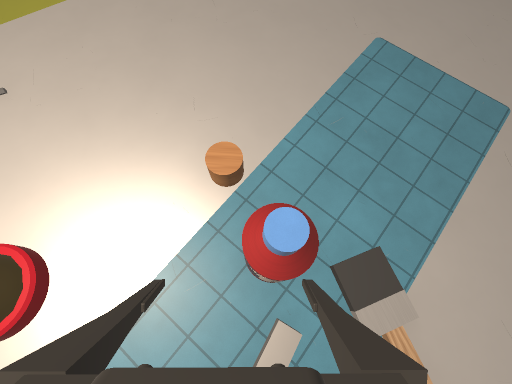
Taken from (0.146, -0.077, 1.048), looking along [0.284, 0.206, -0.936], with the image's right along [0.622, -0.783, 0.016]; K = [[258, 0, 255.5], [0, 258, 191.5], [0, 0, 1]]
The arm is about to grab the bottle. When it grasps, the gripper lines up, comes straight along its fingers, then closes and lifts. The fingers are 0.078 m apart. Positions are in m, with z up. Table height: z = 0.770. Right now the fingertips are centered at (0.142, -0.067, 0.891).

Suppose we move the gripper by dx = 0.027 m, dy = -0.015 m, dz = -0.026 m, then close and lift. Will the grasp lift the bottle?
No.
